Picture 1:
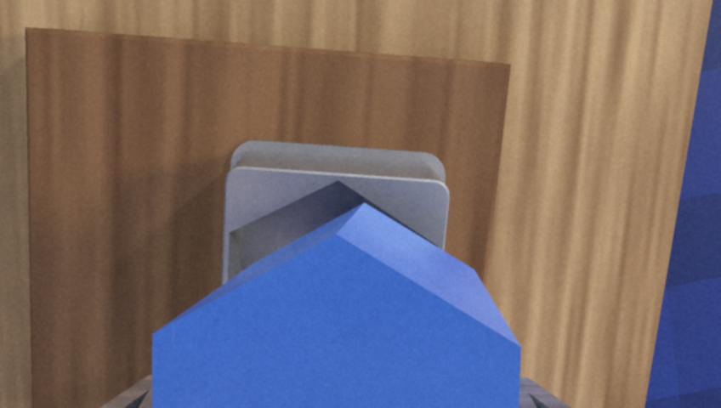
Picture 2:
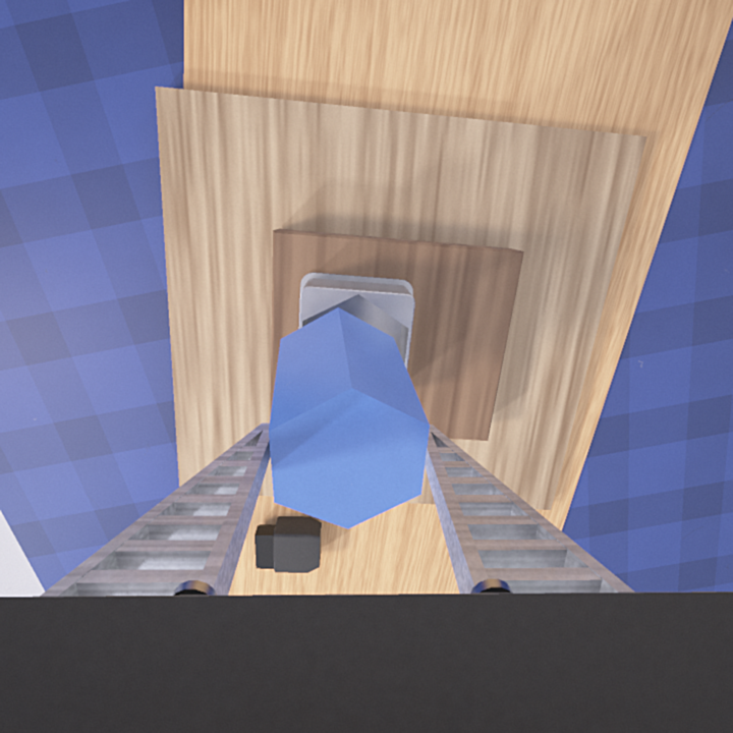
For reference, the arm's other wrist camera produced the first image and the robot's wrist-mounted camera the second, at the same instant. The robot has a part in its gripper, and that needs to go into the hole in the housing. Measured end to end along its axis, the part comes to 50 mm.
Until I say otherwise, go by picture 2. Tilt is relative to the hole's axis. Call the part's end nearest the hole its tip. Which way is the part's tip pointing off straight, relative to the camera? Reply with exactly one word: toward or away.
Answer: toward
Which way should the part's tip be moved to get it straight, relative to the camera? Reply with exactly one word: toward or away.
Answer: away
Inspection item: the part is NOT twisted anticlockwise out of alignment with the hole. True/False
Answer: False
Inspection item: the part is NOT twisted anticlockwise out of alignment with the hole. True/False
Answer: False
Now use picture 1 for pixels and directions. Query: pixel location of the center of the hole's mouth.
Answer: [330, 296]
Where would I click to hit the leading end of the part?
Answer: [361, 329]
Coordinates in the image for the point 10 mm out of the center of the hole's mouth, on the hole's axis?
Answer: [329, 316]
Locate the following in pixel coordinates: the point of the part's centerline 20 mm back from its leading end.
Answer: [353, 362]
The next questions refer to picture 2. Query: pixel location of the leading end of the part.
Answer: [337, 367]
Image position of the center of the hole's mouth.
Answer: [353, 353]
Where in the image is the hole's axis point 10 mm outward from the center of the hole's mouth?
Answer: [354, 362]
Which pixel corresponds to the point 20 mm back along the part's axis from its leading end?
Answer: [341, 398]
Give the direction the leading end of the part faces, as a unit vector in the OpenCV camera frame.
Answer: [-0.11, -0.46, 0.88]
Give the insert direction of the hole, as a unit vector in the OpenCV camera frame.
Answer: [-0.03, -0.33, 0.94]
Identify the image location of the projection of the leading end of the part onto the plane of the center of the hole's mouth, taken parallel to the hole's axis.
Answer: [338, 353]
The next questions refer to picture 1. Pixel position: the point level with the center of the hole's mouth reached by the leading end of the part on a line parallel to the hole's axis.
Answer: [359, 298]
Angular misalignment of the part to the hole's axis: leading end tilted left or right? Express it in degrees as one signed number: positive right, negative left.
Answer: 5
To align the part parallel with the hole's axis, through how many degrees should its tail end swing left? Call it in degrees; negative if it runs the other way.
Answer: -5
